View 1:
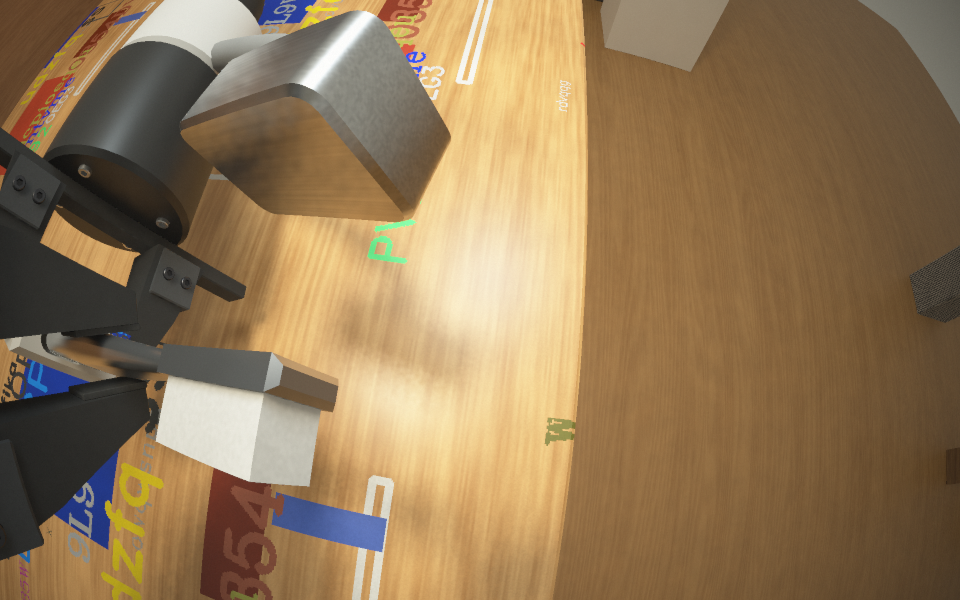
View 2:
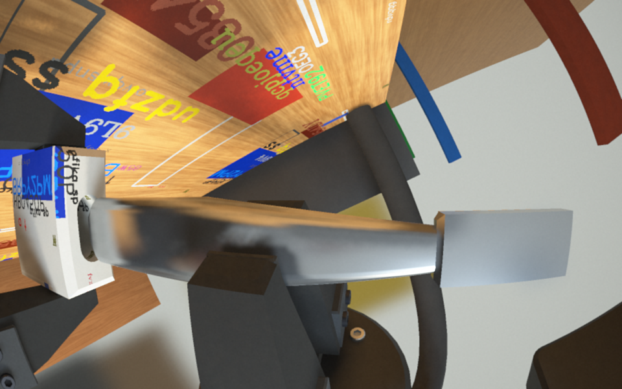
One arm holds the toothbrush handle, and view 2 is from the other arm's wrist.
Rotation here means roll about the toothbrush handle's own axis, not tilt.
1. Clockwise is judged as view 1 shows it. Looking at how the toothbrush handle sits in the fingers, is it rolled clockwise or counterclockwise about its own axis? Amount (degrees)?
Clockwise, 25 degrees

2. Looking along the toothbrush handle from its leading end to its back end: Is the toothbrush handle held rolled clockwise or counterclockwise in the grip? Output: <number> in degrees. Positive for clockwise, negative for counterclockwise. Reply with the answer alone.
-25

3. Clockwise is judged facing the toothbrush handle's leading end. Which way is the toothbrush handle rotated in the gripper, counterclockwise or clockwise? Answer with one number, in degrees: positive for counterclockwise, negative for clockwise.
25

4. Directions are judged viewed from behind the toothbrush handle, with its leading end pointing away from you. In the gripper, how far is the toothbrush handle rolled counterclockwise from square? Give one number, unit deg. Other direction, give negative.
-25
